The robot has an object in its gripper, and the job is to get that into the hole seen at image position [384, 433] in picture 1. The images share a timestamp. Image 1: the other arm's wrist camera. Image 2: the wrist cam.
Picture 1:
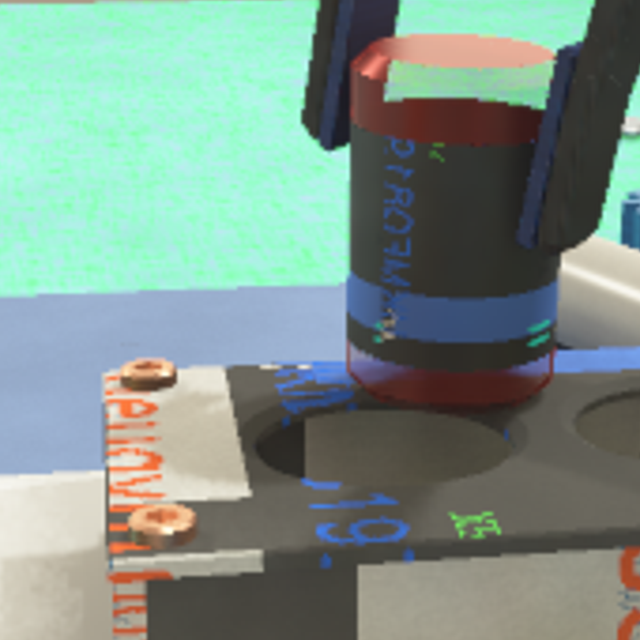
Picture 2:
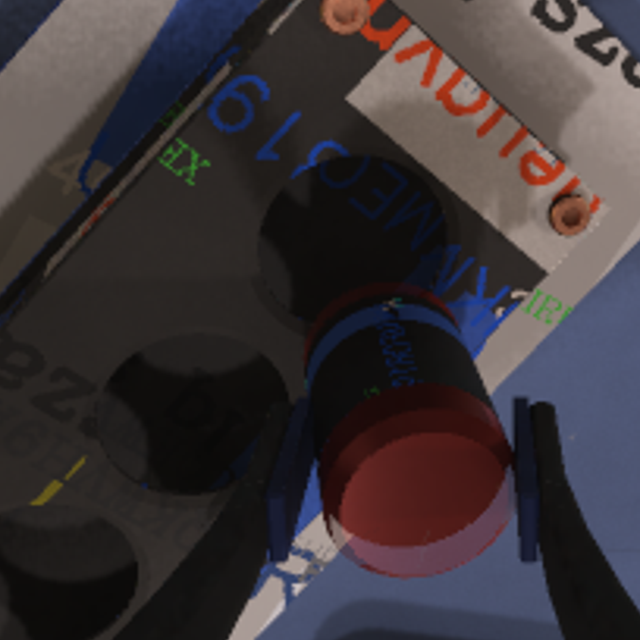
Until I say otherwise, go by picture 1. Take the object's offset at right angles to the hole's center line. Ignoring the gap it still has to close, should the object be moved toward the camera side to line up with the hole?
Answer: Yes
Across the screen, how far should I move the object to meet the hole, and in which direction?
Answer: 8 mm to the left
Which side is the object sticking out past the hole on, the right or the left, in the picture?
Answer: right
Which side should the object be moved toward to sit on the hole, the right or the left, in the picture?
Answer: left
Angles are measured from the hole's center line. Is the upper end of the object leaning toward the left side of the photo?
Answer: No
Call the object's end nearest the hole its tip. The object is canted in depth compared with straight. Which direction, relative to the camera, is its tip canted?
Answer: Away from the camera
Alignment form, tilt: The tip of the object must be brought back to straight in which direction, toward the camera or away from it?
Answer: The tip must be brought back 2° toward the camera.
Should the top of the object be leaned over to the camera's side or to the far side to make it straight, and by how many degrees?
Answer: To the far side, 2 degrees.
